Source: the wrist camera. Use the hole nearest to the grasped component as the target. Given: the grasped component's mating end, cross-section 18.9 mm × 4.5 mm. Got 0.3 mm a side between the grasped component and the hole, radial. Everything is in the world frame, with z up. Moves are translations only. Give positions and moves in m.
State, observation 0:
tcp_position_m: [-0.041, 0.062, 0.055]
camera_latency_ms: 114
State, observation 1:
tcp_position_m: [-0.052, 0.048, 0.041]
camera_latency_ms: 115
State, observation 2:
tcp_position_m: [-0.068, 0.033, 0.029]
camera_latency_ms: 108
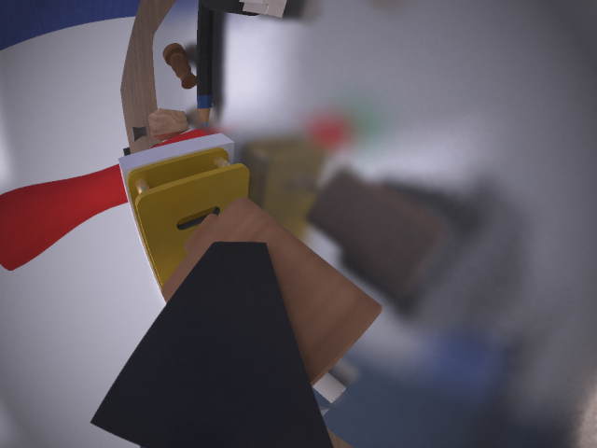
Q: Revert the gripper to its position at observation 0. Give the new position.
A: [-0.041, 0.062, 0.055]
